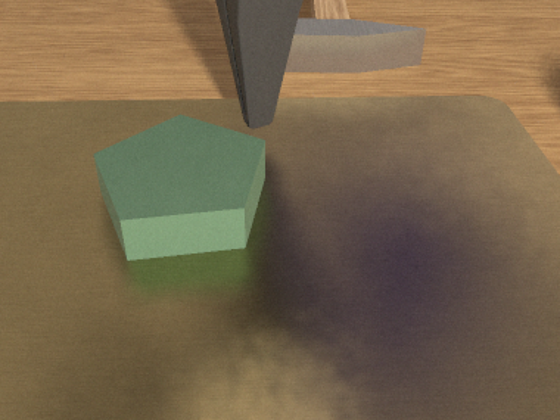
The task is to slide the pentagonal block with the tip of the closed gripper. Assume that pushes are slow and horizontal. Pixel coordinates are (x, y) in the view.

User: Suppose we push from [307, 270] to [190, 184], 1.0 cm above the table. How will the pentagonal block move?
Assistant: It slides along with almost no turn.
